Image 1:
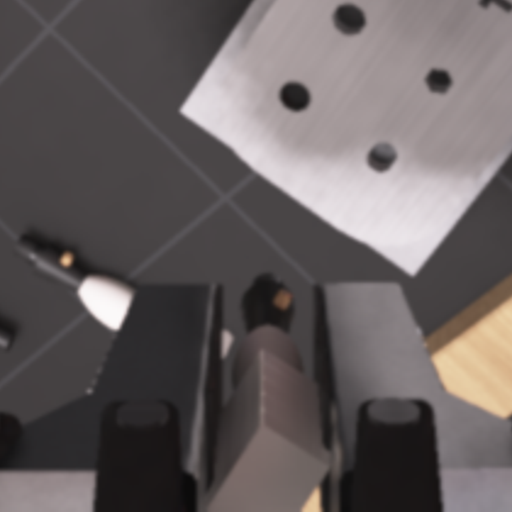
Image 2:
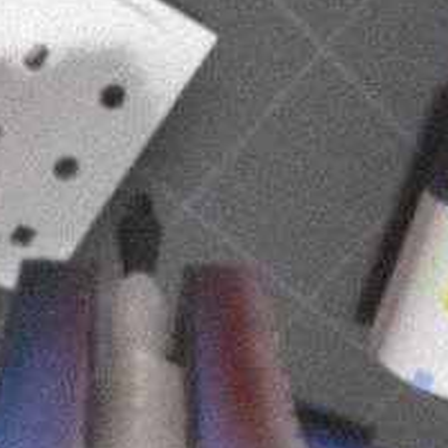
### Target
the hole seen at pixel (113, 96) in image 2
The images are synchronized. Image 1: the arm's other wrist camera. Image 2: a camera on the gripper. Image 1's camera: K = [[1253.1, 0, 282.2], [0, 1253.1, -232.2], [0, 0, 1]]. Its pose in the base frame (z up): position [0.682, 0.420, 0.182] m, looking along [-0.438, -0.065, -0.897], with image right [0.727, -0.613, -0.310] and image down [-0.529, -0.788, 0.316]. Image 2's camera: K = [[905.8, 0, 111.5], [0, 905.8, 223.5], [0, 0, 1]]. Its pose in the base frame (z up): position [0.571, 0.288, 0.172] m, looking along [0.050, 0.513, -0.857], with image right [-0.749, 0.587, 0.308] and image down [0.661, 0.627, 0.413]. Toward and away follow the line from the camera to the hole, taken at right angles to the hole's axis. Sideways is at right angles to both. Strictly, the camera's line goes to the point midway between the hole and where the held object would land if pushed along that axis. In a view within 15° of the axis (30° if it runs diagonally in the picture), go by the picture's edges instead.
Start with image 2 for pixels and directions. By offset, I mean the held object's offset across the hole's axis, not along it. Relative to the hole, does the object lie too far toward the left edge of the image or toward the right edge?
It lies too far toward the left edge.
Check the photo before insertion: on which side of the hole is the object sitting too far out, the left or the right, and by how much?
The left, 5 mm
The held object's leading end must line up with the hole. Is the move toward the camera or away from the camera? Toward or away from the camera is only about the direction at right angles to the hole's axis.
Away
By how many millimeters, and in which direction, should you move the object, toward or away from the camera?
7 mm away from the camera
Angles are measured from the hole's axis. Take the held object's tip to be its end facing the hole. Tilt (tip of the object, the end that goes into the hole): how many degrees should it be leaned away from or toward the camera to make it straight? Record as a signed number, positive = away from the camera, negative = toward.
5°
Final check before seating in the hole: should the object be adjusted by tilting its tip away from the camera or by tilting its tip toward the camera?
It should be adjusted by tilting its tip 5° away from the camera.
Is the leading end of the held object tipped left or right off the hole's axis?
Right
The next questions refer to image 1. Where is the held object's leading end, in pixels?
(267, 288)
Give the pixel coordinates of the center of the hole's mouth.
(294, 96)
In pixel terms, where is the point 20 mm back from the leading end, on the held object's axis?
(267, 359)
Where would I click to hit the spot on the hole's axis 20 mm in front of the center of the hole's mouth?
(263, 157)
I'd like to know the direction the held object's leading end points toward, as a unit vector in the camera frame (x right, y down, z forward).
[-0.01, 0.01, 1.00]
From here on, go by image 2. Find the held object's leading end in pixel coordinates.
(139, 202)
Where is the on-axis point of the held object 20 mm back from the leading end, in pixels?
(138, 307)
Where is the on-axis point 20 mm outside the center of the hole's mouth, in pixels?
(140, 142)
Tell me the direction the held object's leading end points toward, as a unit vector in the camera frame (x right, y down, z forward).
[0.03, -0.70, 0.71]
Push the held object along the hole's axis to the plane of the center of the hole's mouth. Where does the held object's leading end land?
(74, 82)
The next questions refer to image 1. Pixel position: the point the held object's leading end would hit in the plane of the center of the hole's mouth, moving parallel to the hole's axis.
(338, 121)
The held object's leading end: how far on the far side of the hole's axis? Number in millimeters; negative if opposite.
0
